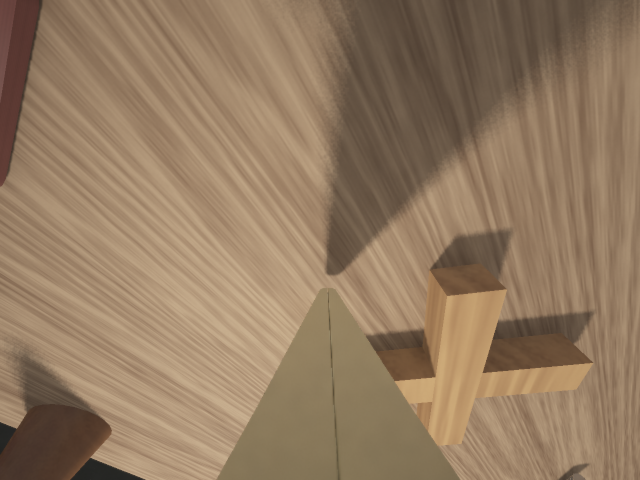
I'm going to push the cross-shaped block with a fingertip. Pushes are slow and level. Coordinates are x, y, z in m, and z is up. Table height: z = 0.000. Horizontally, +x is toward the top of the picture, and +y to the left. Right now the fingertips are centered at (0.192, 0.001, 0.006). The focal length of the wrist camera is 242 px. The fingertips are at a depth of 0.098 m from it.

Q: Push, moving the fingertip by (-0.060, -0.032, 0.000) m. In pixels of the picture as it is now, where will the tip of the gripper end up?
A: (387, 378)

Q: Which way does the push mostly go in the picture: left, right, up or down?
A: down

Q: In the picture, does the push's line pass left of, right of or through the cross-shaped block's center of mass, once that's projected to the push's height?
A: Left of it

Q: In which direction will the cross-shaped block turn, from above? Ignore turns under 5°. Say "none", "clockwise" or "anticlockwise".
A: anticlockwise
